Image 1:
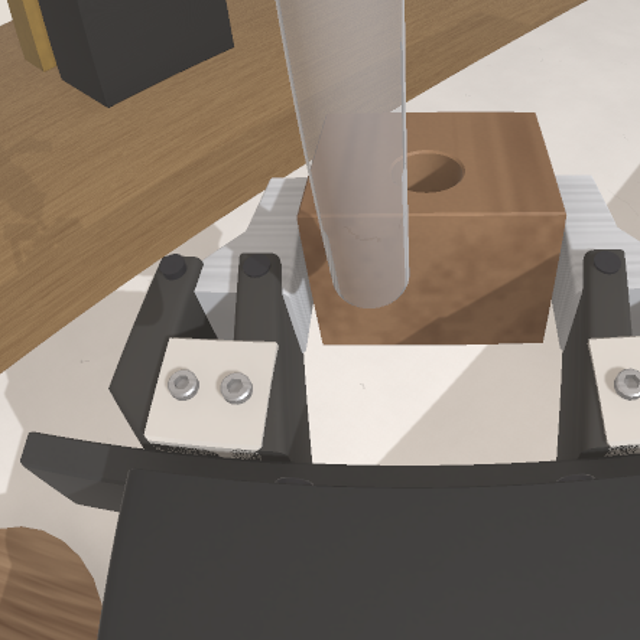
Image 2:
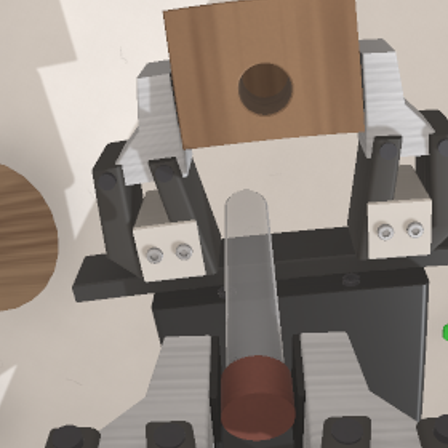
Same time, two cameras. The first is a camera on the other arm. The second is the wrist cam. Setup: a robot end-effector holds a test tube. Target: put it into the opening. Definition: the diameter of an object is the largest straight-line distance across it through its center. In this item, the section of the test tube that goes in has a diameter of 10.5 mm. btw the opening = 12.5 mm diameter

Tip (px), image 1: (371, 278)
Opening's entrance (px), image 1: (426, 170)
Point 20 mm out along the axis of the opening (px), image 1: (425, 65)
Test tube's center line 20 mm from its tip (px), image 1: (359, 183)
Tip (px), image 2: (246, 206)
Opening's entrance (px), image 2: (264, 89)
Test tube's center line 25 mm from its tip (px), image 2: (249, 268)
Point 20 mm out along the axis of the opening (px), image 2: (265, 102)
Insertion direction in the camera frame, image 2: [-0.02, -0.54, 0.84]
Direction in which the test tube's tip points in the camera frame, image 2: [-0.07, -0.73, 0.68]
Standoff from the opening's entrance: 1.3 mm
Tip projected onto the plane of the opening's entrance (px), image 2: (246, 204)
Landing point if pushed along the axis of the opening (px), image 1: (371, 284)
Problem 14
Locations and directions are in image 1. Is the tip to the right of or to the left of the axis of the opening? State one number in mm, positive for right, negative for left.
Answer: -9.3
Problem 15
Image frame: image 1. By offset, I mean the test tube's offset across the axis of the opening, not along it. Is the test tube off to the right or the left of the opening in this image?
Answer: The left
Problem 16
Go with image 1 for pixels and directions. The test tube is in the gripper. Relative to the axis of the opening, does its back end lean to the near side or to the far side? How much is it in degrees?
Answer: 14° to the near side
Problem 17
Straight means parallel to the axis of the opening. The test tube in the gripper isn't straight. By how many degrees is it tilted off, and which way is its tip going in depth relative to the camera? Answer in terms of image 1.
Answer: 14°, tip away from the camera
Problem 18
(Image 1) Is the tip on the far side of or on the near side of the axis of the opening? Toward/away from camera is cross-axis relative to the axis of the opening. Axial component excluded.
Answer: Near side
